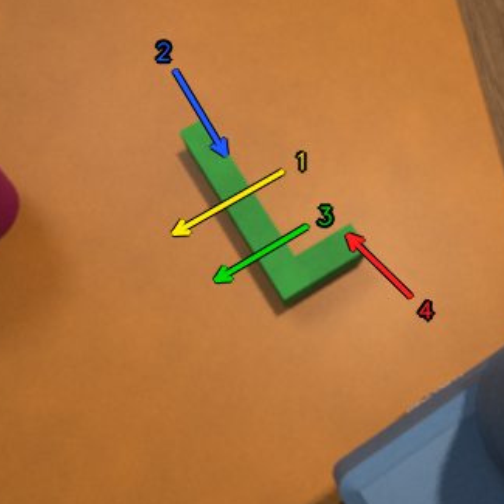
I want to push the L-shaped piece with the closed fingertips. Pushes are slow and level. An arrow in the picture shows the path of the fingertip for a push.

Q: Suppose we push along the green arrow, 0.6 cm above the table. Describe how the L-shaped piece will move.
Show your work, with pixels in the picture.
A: The push goes from (306, 226) to (216, 279).
In the picture, it goes mostly left.
The center of mass is at (264, 221).
The push's line passes below the center of mass.
Pushing left, below the center of mass, turns it clockwise.
Answer: It slides, and turns clockwise by about 40° (seen from above).
